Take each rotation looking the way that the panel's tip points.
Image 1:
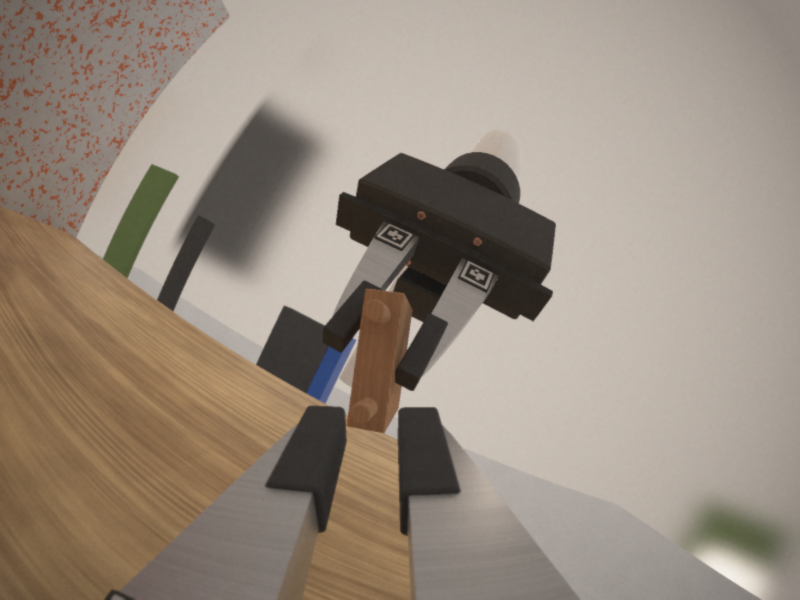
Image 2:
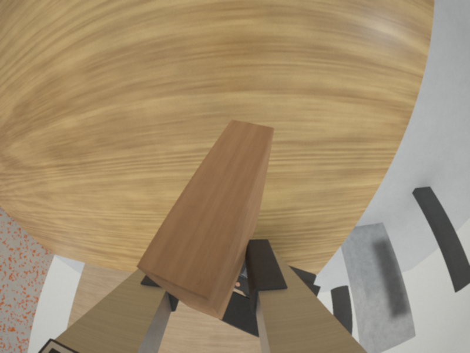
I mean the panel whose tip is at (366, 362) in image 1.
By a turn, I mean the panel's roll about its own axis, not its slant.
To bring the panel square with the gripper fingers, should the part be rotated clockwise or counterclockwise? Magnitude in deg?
counterclockwise, 19.7°

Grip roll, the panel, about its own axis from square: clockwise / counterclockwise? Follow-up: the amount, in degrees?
clockwise, 19.7°
